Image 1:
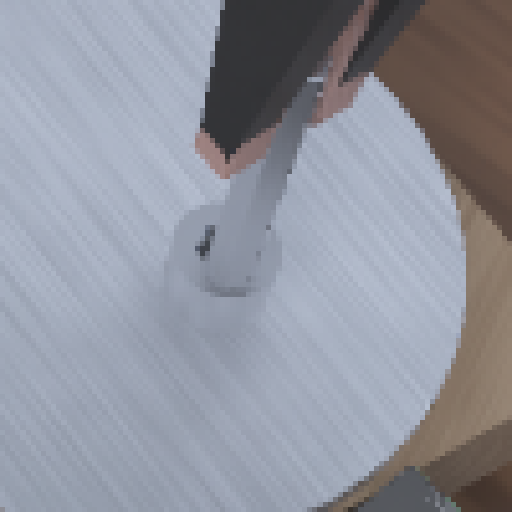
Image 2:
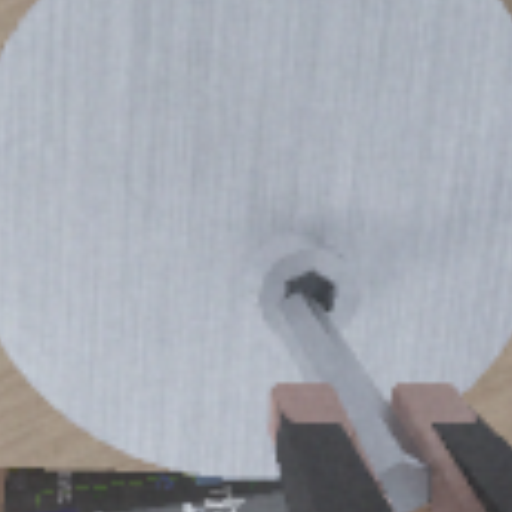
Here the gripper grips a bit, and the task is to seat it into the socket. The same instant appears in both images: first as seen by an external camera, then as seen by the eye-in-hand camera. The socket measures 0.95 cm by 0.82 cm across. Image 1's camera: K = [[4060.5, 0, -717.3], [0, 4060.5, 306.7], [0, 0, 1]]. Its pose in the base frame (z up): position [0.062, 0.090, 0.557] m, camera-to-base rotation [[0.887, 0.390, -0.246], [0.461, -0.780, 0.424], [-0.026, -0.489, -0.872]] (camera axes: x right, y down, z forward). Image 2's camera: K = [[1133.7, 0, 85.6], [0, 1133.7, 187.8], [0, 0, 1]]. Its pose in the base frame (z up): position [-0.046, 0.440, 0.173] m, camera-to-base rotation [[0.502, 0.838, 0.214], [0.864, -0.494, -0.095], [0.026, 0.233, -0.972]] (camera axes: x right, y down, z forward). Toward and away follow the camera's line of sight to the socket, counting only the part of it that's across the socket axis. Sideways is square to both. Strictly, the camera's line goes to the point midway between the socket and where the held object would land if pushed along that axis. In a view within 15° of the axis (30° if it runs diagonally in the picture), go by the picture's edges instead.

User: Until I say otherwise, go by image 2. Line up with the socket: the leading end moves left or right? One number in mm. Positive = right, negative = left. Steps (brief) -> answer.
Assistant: Leading end at (296, 314), socket at (309, 297)
Gap along the axis ≈ 0.1 mm
Pushed straight in, it lands at (296, 313)
Its miss has a component of 11.9 px left
Scale that way ≈ 5.65 px/mm
Offset = 11.9 / 5.65 = 2.1 mm
=> 2.1
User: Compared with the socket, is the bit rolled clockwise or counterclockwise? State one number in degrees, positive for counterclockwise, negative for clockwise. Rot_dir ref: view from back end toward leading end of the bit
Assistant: 3
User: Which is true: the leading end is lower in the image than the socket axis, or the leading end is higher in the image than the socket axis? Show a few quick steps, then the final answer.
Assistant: Leading end at (296, 314), socket at (309, 297)
Gap along the axis ≈ 0.1 mm
Pushed straight in, it lands at (296, 313)
Its miss has a component of 16.7 px down in the image
Scale that way ≈ 5.39 px/mm
Offset = 16.7 / 5.39 = 3.1 mm
=> Lower
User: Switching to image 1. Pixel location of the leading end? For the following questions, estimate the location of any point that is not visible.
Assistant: (229, 268)
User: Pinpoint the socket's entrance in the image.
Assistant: (227, 249)
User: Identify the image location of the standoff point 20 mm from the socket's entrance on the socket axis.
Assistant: (249, 185)
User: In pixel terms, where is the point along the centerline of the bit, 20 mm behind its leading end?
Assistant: (251, 205)
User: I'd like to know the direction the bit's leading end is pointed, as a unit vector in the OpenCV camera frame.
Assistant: [0.03, 0.49, 0.87]
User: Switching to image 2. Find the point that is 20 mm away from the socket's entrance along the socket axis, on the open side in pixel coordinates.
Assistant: (336, 338)
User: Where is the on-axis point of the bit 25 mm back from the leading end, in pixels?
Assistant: (330, 369)
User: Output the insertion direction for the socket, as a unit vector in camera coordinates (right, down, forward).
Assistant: [-0.03, -0.23, 0.97]
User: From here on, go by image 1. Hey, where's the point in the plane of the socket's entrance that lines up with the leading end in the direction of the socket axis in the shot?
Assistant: (228, 269)
